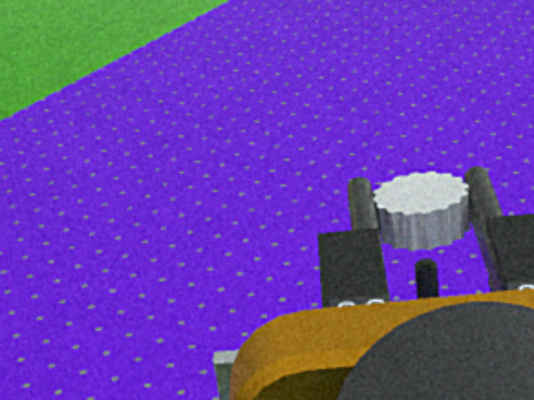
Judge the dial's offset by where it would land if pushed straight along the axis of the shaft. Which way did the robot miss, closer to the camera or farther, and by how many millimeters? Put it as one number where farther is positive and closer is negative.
-8 mm
